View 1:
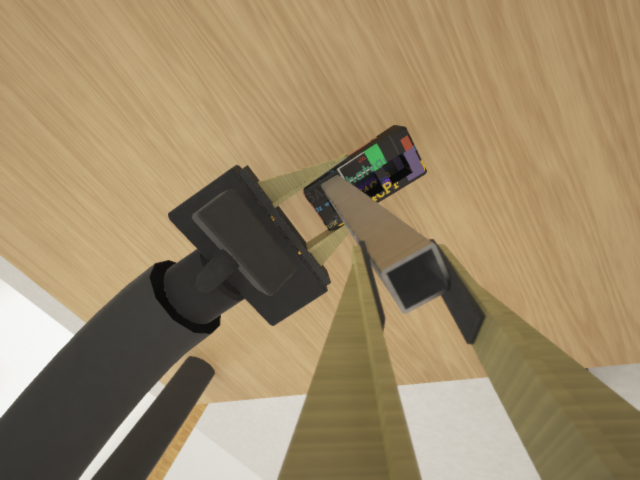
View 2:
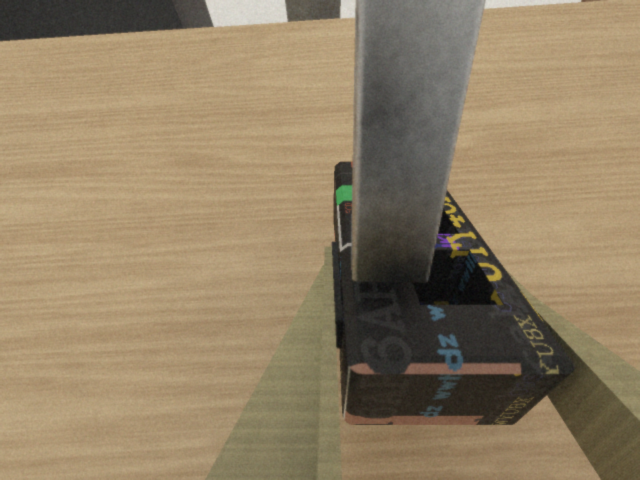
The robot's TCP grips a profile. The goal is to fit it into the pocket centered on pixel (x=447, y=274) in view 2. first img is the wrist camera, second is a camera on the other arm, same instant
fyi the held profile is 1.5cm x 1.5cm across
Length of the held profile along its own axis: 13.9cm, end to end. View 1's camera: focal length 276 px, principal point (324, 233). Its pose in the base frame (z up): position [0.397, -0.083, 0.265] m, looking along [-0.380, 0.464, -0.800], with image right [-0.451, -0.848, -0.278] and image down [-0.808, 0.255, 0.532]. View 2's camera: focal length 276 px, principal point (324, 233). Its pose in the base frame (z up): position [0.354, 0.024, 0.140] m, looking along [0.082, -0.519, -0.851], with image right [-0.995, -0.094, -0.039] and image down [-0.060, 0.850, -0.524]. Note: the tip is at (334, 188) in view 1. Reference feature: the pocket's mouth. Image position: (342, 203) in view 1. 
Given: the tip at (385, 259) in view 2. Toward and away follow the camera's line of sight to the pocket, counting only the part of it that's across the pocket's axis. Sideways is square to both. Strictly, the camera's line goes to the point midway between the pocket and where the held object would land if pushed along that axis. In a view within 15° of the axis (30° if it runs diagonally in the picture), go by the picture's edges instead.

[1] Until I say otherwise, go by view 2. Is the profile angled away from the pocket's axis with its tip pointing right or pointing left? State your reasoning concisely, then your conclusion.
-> Tip at (385, 259)
30 mm back along its center line: (400, 111)
If it were straight, that would be at (412, 115)
The difference has a component of 15.0 px left
At about 6.38 px/mm, that's 15.0 / 6.38 = 2.4 mm
Its back end leans asin(2.4 / 30) = 5° that way, so its tip points right
Answer: Right
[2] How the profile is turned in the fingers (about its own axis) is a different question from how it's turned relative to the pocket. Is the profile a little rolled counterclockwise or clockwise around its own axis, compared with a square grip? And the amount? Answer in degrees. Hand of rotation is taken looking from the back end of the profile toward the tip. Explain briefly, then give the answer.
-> Across its tip, its midline runs from (351, 258) to (420, 259)
Square in the fingers, that would run from (355, 249) to (420, 270)
So it's rolled about 28° counterclockwise
Answer: Counterclockwise, 28°
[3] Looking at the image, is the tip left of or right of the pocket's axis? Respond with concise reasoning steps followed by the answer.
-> Tip at (385, 259), pocket at (447, 274)
Gap along the axis ≈ 3.5 mm
Pushed straight in, it lands at (383, 270)
Its miss has a component of 62.6 px left
Scale that way ≈ 4.7 px/mm
Offset = 62.6 / 4.7 = 13.3 mm
Answer: Left
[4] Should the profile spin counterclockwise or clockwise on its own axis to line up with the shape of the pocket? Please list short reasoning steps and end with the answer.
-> Across its tip, its midline runs from (351, 258) to (420, 259)
Matched to the pocket, that would run from (351, 260) to (420, 258)
So it's rolled about 4° clockwise
Answer: Counterclockwise
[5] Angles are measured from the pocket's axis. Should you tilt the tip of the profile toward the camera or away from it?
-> away
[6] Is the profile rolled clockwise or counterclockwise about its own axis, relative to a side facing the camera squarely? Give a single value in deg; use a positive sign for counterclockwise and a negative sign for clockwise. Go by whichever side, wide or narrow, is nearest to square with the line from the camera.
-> 10
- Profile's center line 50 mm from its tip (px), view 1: (347, 203)
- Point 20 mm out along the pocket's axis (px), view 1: (345, 212)
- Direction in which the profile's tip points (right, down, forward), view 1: [-0.12, -0.32, 0.94]
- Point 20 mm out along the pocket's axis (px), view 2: (477, 196)
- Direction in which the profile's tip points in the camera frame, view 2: [0.04, 0.86, 0.52]
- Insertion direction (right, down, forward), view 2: [0.00, 0.79, 0.61]
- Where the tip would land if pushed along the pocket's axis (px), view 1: (333, 187)
